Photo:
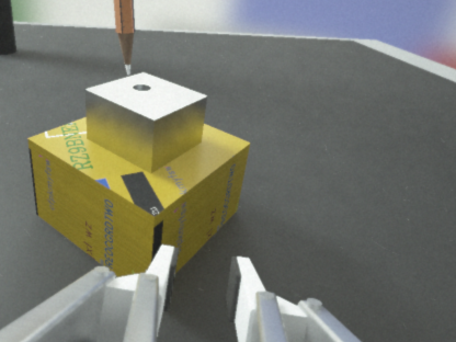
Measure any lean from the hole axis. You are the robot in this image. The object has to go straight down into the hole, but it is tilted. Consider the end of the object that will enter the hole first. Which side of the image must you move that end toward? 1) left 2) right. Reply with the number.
1
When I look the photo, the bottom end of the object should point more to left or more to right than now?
left
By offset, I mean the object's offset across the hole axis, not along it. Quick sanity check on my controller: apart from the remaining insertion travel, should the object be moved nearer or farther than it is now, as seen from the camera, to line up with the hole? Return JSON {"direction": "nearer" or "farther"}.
{"direction": "farther"}
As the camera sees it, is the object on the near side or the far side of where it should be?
the near side
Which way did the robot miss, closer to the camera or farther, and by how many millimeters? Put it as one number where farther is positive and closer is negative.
-8 mm
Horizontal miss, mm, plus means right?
-8 mm
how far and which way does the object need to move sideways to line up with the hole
8 mm right
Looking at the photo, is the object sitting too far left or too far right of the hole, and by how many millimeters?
Too far left, 8 mm
